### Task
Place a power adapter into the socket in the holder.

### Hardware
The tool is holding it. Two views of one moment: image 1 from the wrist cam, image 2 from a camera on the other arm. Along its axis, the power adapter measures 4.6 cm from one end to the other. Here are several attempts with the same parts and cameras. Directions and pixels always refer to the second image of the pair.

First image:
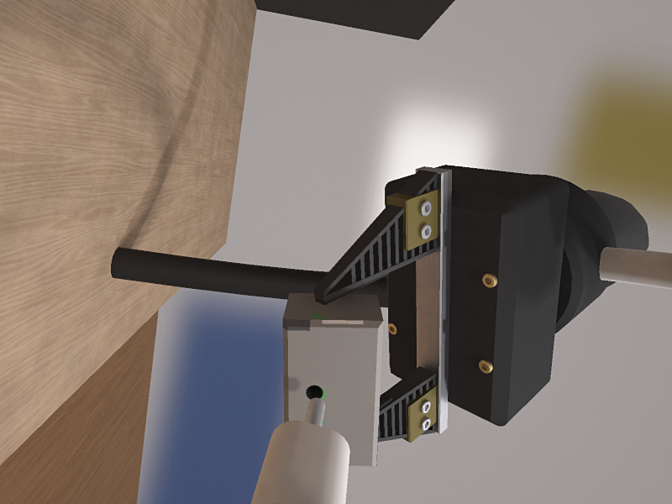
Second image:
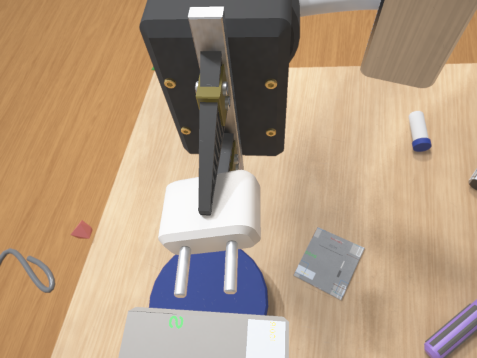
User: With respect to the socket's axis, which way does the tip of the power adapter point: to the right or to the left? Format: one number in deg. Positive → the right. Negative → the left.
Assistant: 2.1

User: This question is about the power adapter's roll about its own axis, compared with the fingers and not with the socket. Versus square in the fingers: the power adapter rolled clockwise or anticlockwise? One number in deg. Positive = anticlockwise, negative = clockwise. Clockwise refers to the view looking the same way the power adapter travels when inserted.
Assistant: -14.8

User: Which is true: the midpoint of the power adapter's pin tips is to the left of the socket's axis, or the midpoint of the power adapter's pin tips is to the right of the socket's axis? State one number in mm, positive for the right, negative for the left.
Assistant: 2.8

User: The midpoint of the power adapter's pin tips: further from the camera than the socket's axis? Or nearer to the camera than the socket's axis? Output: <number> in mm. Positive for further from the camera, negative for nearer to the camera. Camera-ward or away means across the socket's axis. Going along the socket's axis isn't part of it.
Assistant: 0.8
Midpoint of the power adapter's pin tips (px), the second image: [204, 294]
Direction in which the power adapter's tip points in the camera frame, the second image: [-0.03, 0.83, -0.55]
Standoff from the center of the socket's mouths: 8.2 mm

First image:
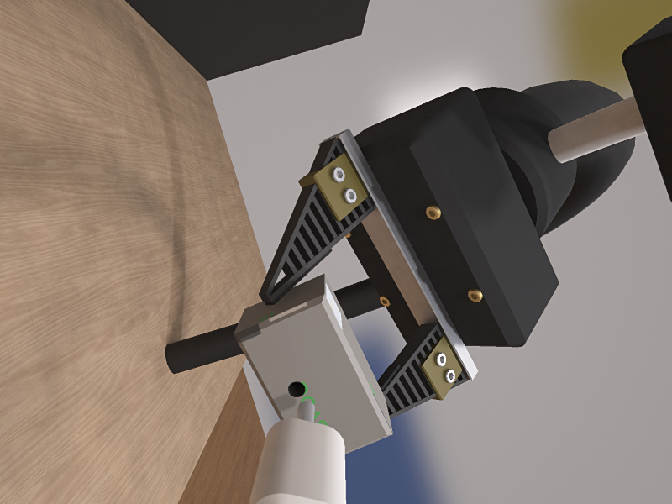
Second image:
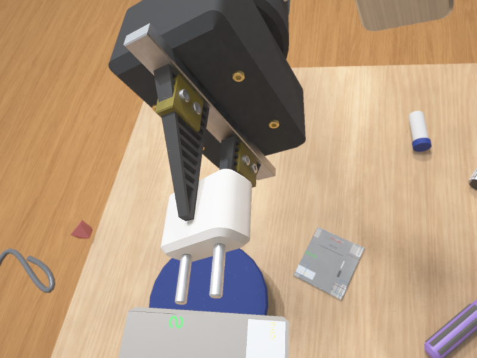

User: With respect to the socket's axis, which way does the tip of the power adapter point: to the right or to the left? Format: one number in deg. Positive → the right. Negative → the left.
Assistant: 1.0

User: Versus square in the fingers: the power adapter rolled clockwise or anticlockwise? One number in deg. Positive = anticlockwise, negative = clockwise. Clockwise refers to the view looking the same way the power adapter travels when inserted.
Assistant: -14.0

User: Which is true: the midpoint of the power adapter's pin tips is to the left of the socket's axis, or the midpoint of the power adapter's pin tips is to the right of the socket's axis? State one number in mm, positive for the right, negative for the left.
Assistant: 0.6

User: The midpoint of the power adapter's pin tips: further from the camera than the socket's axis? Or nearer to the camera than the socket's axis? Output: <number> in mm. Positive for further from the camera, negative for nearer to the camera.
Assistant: 3.8
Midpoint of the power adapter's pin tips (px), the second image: [197, 300]
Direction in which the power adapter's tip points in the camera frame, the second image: [-0.05, 0.86, -0.51]
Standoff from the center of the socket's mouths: 6.6 mm

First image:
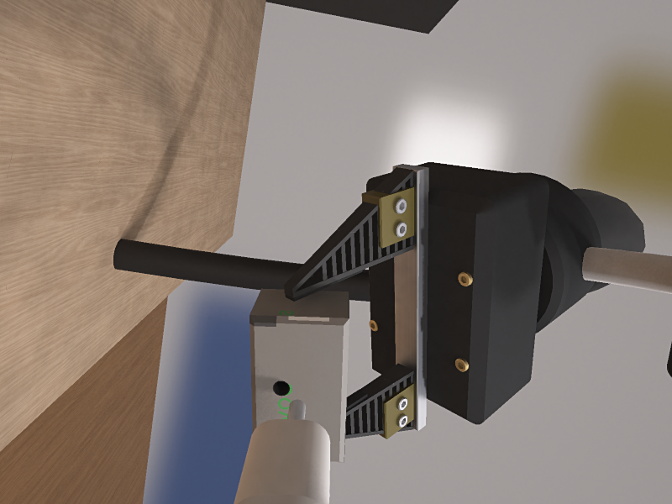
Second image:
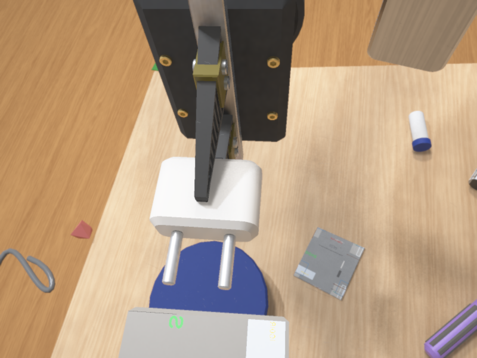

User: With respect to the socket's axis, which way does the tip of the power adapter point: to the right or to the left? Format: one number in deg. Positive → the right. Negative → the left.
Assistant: -0.8

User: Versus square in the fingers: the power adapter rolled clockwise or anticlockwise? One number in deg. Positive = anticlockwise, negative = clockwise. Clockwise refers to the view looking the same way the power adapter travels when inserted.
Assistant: 0.0

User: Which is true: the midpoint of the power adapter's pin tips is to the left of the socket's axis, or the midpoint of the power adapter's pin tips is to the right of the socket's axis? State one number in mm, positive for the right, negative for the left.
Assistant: -0.4

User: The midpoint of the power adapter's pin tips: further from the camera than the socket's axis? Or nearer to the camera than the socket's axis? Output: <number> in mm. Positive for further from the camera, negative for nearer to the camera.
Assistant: -5.6
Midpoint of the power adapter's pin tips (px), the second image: [196, 286]
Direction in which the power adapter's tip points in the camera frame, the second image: [-0.09, 0.88, -0.46]
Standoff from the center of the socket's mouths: 9.4 mm

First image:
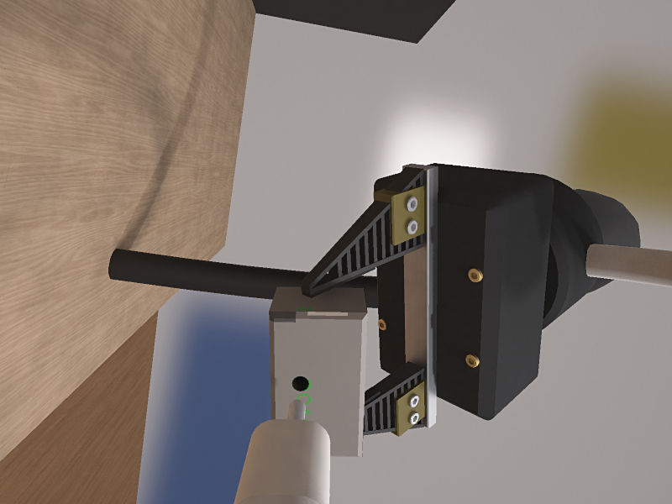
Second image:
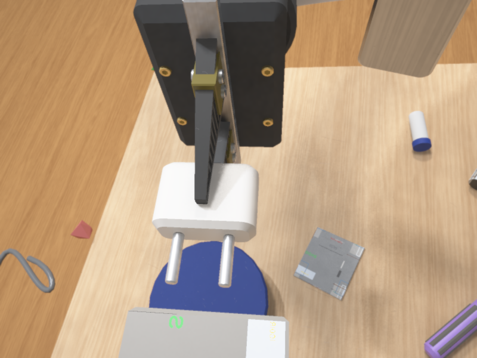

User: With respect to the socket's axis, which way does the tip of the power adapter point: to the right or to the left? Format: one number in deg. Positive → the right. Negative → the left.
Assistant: 0.0

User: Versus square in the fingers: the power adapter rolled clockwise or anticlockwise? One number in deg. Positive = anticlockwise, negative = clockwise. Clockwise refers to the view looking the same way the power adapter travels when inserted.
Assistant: 0.0

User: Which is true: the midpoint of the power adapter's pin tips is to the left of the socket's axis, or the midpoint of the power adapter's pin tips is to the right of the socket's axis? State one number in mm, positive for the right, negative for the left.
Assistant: 0.0

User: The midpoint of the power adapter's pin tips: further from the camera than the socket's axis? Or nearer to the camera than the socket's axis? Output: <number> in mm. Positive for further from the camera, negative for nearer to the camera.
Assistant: 0.0
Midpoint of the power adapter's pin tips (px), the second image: [197, 284]
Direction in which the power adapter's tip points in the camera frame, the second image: [-0.07, 0.87, -0.48]
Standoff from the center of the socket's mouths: 11.1 mm

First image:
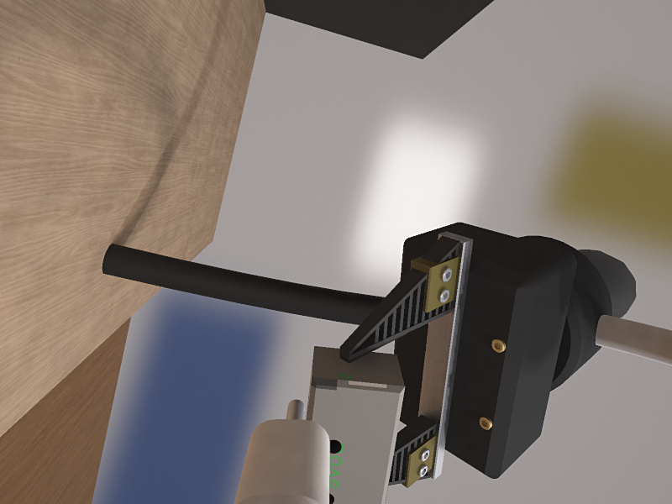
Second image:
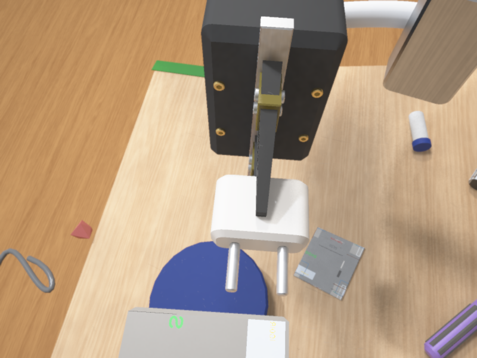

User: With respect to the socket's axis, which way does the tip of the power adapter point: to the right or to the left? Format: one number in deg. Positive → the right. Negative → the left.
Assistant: 0.0

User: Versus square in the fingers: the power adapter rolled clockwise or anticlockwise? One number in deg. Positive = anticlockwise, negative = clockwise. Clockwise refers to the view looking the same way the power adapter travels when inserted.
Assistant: 0.0

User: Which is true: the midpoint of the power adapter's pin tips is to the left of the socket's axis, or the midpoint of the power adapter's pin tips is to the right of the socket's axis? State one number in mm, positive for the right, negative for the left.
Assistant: 21.4

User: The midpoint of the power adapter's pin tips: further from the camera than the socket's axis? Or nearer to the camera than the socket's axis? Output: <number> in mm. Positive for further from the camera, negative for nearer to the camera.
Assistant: 8.7
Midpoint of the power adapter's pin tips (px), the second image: [256, 293]
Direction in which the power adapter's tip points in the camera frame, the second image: [-0.07, 0.87, -0.48]
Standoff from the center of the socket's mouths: 11.8 mm

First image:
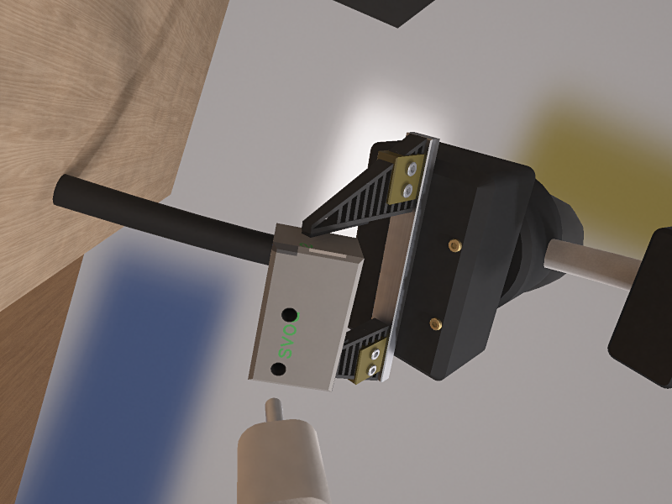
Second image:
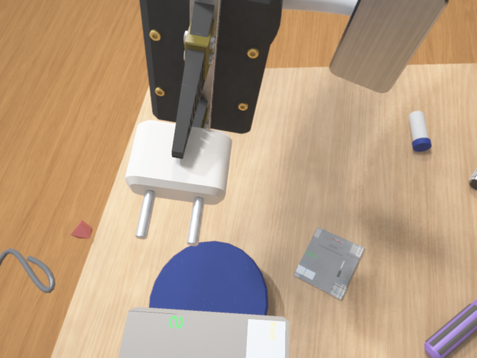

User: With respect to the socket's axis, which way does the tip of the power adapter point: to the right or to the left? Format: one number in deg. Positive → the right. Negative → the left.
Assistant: -0.5

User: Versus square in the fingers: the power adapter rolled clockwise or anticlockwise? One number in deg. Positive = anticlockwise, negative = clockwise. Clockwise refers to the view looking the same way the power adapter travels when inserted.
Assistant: 1.4

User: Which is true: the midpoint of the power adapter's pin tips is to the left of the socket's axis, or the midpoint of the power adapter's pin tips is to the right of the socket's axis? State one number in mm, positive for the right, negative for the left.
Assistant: -13.2

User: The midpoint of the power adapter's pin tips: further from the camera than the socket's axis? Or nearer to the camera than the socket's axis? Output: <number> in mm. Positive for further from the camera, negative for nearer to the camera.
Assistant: 2.5
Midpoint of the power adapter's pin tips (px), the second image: [166, 241]
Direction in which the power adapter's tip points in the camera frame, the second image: [-0.10, 0.92, -0.38]
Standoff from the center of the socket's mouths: 25.9 mm
